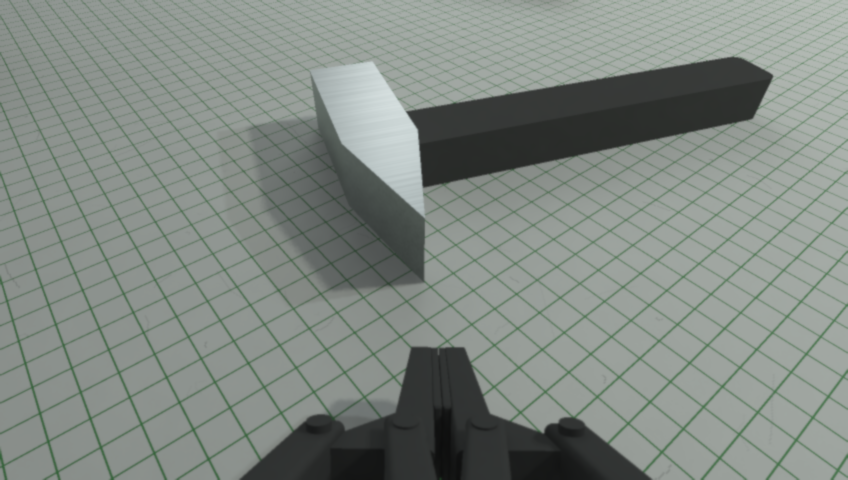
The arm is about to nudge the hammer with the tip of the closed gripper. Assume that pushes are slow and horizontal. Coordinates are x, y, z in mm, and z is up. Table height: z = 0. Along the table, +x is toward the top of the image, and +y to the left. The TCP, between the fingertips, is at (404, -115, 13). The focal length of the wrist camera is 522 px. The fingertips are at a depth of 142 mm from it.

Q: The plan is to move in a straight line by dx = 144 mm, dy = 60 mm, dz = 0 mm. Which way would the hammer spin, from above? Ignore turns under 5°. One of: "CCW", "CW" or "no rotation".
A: no rotation
